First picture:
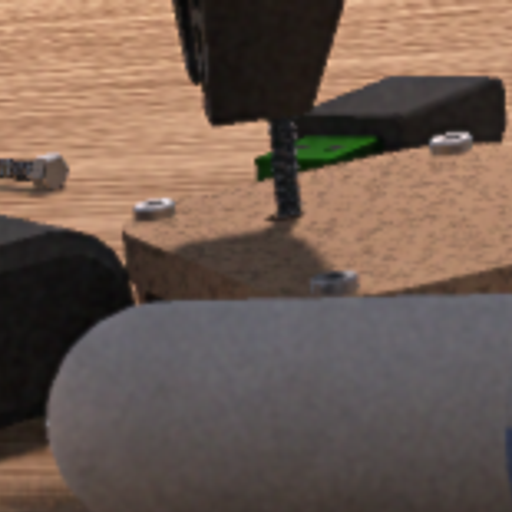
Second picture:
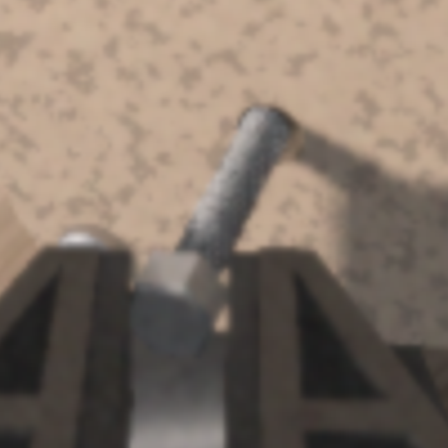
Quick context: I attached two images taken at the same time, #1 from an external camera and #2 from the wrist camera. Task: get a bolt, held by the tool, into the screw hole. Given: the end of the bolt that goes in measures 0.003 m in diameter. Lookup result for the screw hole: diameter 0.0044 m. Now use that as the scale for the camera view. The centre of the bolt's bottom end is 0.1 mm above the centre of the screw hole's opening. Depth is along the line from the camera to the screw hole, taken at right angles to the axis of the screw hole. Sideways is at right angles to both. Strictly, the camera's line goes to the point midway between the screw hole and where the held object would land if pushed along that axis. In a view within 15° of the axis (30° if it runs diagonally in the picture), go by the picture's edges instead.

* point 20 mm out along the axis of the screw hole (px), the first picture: [267, 36]
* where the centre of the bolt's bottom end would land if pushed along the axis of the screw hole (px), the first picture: [289, 215]
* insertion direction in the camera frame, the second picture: [0.32, -0.41, 0.85]
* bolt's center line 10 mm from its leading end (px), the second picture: [213, 233]
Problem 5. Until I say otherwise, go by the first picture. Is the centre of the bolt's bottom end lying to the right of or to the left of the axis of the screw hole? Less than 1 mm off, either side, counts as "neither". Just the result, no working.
neither
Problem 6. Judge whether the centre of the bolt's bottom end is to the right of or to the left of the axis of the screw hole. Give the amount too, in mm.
0.5 mm right
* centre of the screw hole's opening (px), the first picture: [284, 216]
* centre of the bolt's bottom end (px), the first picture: [289, 214]
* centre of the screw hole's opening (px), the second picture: [270, 134]
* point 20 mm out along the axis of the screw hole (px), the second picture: [154, 365]
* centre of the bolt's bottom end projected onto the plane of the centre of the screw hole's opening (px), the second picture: [267, 126]
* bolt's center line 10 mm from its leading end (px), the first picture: [280, 124]
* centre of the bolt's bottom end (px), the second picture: [266, 128]
